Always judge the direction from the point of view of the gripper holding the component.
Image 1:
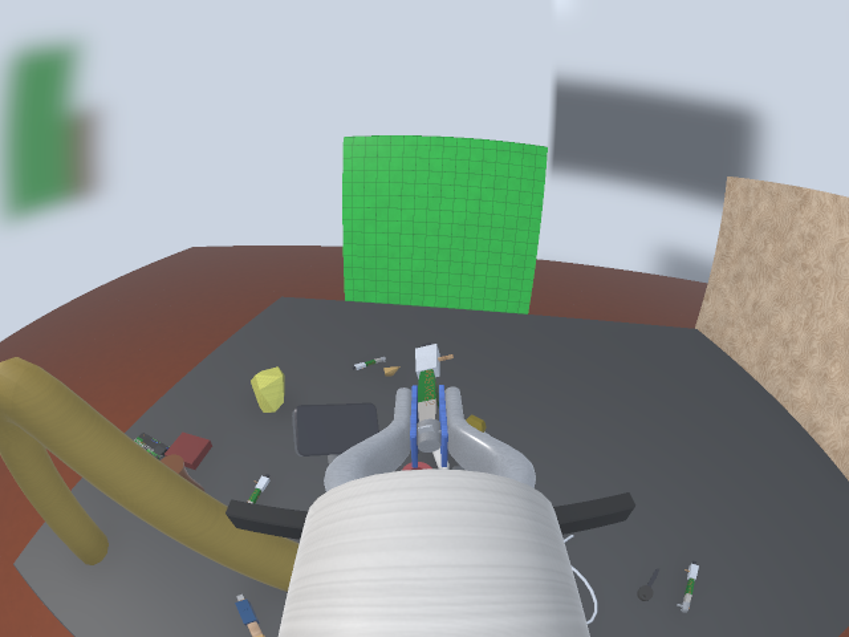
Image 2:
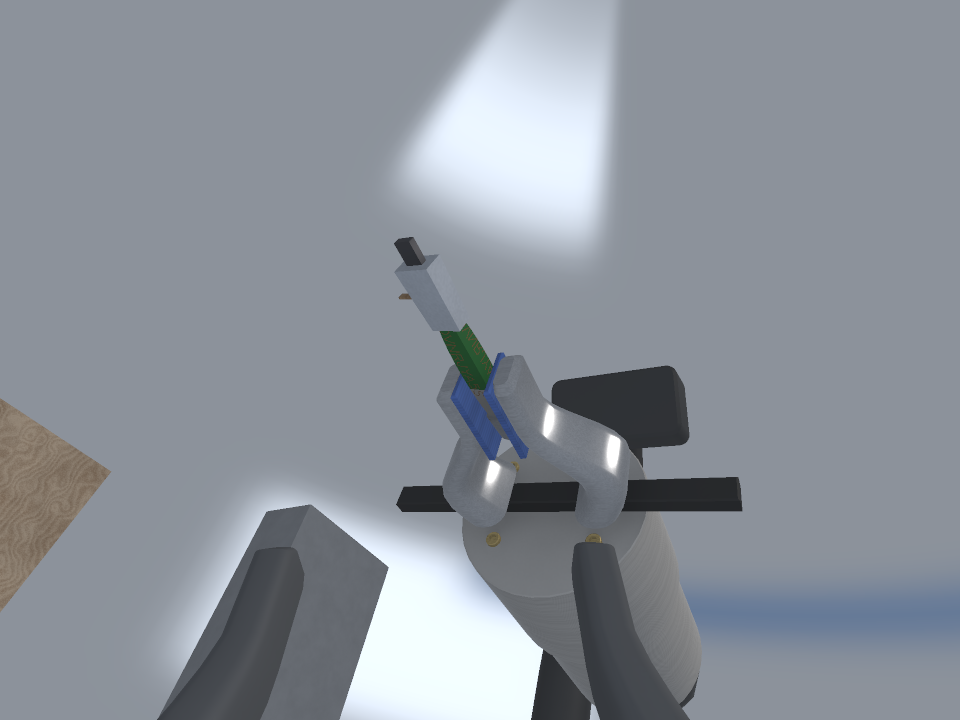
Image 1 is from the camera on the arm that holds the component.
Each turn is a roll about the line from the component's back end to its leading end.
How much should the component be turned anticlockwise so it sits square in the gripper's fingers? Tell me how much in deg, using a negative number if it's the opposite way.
-14.2

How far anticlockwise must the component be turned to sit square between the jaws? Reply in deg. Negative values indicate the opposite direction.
-14.2
